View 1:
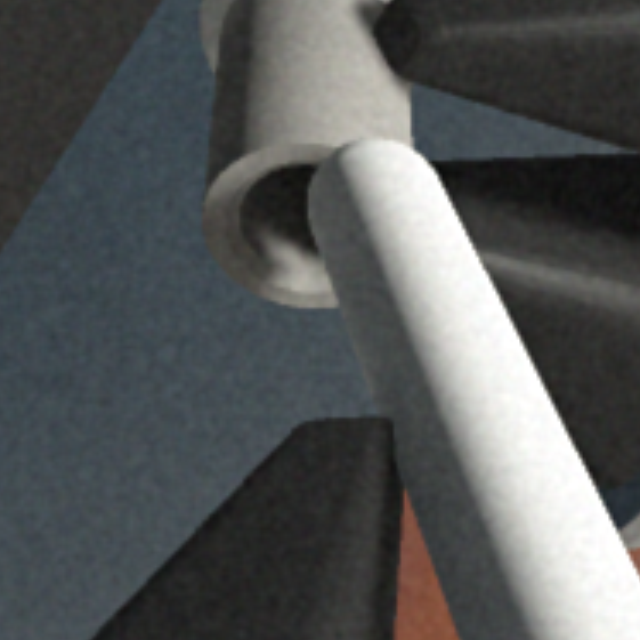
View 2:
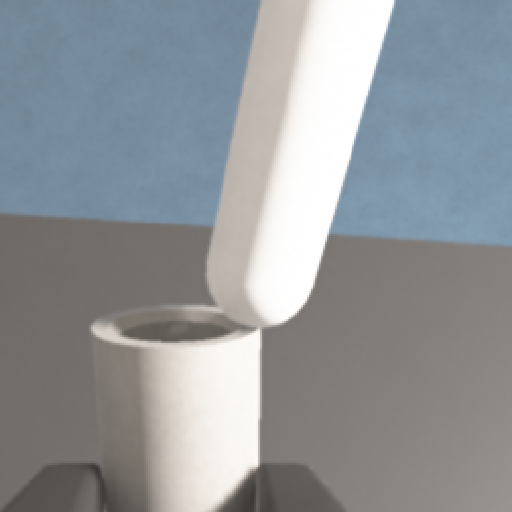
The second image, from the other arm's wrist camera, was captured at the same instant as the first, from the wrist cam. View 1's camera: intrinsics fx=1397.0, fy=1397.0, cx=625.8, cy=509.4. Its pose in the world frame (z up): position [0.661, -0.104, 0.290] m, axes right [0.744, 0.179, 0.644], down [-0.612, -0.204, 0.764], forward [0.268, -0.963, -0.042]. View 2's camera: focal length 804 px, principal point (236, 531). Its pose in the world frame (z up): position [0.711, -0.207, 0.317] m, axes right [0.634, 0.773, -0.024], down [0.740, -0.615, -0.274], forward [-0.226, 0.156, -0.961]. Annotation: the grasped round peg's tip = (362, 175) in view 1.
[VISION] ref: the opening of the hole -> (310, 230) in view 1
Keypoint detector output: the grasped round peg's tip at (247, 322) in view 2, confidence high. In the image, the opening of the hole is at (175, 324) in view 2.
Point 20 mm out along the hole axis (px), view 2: (165, 32)
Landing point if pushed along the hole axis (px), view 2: (247, 326)
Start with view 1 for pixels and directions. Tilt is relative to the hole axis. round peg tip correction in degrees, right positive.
11
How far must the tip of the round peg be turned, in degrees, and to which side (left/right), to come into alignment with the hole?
11 degrees, right
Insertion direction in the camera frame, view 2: [0.00, 0.88, 0.47]
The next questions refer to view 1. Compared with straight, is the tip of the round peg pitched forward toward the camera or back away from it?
The tip is pitched back away from the camera.
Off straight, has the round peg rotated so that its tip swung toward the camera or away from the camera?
Away from the camera
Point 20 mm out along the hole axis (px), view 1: (305, 462)
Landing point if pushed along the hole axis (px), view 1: (362, 172)
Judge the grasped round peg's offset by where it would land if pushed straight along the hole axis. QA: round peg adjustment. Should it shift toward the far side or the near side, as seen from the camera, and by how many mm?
Far side, 5 mm
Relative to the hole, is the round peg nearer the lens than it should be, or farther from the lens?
Nearer
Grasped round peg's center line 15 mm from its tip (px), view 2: (297, 117)
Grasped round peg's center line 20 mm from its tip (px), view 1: (442, 360)
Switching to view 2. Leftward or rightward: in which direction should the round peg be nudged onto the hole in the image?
Leftward
